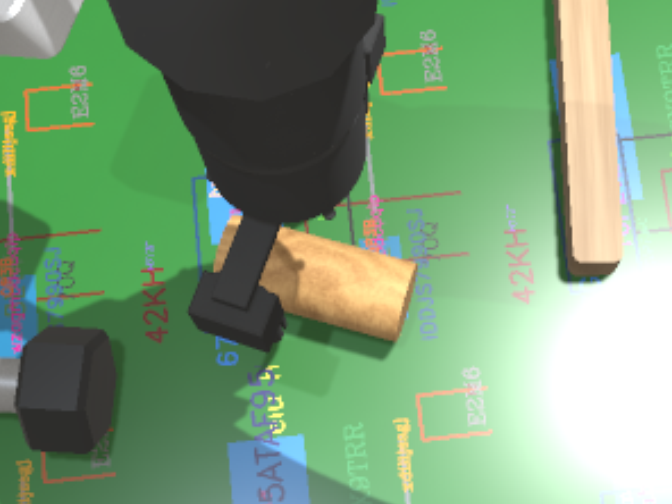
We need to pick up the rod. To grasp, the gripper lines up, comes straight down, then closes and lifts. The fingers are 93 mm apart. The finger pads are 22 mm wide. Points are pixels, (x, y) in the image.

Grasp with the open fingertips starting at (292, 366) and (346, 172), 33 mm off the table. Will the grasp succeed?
No
